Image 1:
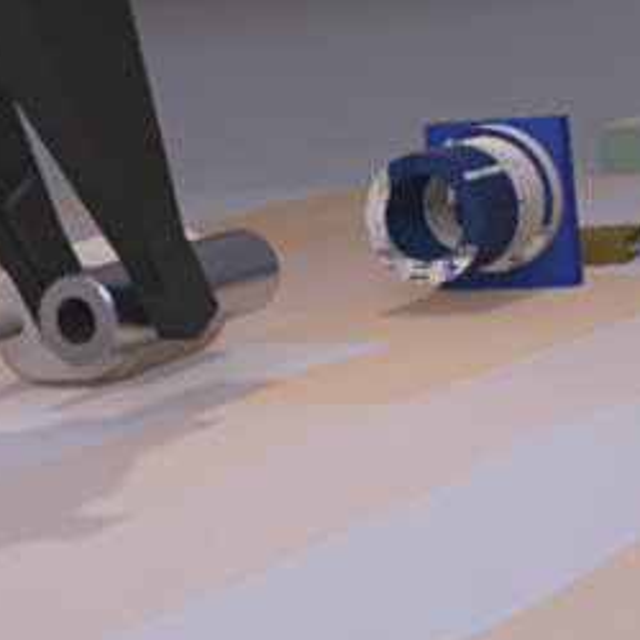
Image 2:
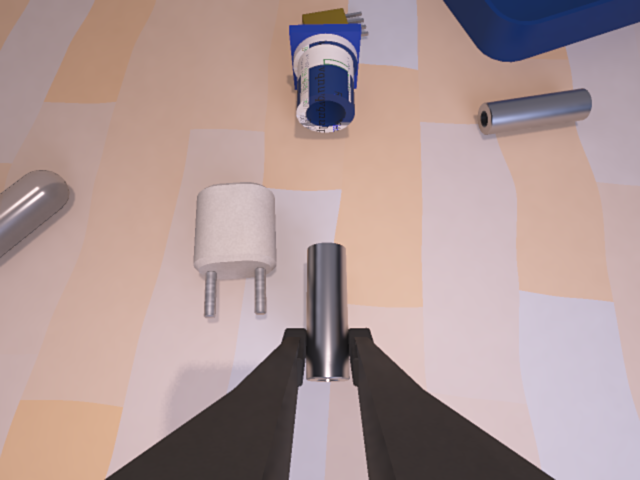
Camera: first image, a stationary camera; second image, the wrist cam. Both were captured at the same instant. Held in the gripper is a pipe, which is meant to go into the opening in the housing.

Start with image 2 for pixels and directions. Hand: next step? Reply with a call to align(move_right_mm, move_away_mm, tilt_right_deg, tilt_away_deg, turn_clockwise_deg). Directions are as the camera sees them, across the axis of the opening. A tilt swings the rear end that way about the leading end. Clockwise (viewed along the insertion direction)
align(0.0, 0.0, 0, 0, 0)
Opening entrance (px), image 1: [423, 218]
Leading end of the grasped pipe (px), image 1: [243, 271]
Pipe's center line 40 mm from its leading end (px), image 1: [102, 313]
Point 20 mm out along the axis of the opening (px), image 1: [371, 233]
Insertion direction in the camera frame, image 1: [0.45, -0.09, 0.89]
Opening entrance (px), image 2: [325, 114]
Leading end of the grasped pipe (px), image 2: [326, 249]
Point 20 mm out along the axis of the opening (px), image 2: [325, 152]
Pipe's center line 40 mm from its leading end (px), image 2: [327, 359]
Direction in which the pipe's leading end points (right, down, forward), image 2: [0.00, -0.92, 0.40]
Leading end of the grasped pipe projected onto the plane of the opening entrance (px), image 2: [325, 114]
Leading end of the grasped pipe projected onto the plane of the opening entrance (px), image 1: [423, 218]
